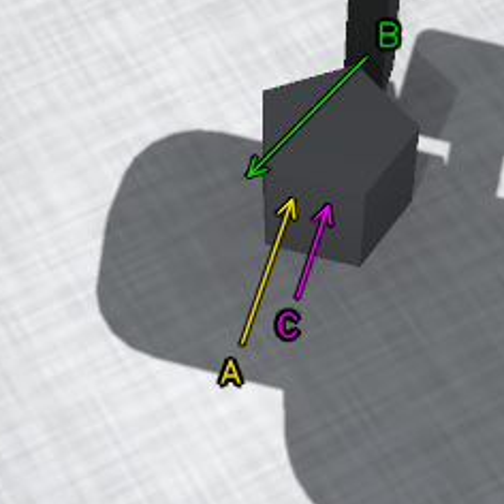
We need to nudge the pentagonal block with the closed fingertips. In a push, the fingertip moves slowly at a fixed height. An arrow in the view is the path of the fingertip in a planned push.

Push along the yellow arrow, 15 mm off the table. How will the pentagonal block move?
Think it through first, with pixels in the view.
The push goes from [242, 343] to [292, 200].
In the view, it goes mostly up.
The center of mass is at [331, 167]. Projected to the push's height, it's at [331, 175].
The push's line passes left of the center of mass.
Pushing up, left of the center of mass, turns it clockwise.
Answer: It slides, and turns clockwise by about 5° (seen from above).
